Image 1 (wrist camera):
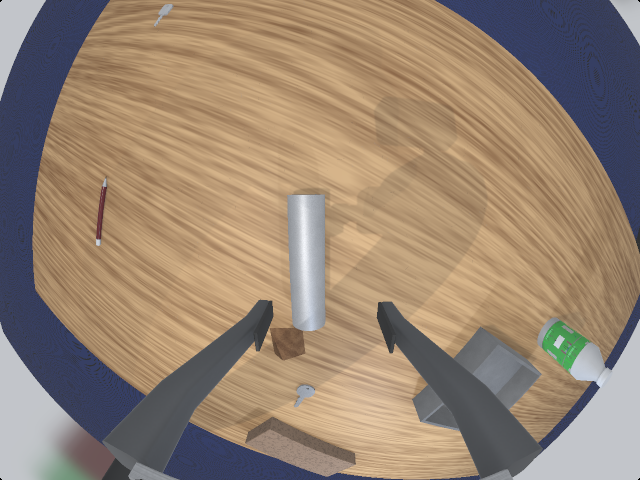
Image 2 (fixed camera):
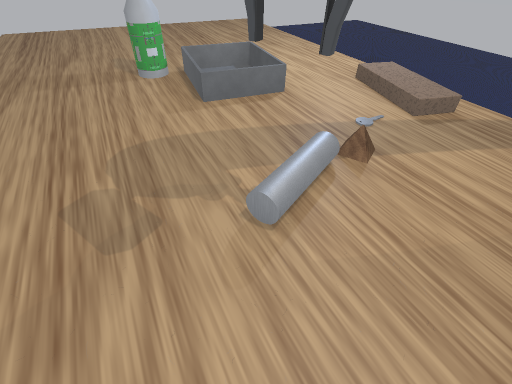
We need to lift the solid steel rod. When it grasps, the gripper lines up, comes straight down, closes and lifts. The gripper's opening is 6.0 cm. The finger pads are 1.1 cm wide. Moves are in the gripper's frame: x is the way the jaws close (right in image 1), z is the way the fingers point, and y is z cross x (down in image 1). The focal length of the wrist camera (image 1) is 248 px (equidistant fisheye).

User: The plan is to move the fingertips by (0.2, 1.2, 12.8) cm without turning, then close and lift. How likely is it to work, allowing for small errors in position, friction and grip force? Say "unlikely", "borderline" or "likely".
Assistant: unlikely

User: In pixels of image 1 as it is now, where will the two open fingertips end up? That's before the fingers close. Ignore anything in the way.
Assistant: (299, 263) and (355, 263)

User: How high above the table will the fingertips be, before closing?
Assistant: 1.9 cm
